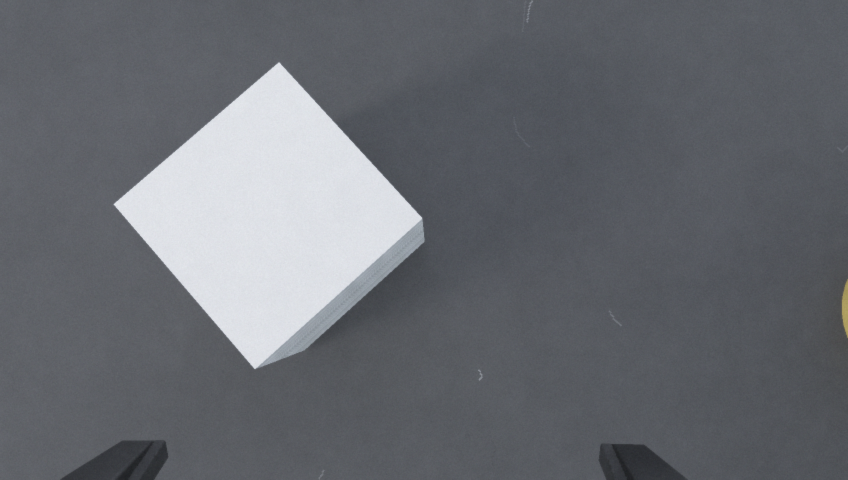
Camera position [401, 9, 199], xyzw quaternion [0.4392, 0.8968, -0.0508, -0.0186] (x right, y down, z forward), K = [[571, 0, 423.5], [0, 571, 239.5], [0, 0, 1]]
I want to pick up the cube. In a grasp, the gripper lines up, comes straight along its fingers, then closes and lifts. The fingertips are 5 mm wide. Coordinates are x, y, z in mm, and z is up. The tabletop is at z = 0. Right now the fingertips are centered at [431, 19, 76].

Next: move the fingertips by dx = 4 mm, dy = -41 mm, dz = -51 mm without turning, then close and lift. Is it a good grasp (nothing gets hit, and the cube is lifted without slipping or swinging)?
No.
